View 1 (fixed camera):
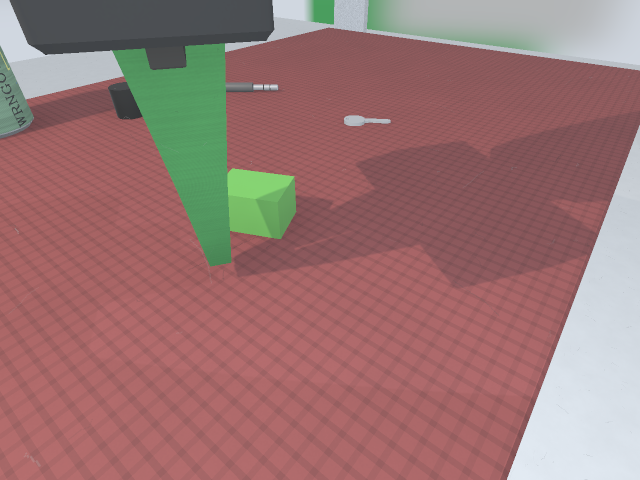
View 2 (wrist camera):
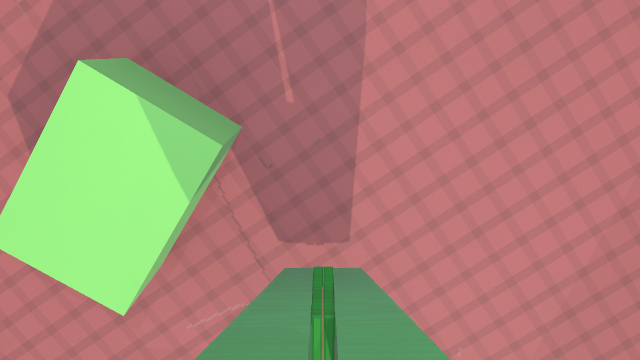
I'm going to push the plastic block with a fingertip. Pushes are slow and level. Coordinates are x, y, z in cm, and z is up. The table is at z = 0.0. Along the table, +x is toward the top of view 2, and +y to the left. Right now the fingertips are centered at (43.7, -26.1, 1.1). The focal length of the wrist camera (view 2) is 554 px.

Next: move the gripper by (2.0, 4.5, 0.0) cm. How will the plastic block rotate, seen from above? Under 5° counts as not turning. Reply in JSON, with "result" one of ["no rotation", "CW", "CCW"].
{"result": "CW"}

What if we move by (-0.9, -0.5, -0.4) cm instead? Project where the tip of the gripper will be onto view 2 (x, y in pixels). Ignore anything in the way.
(342, 316)

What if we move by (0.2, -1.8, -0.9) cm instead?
(393, 266)

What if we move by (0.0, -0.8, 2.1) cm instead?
(364, 330)

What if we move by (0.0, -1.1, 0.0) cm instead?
(367, 286)
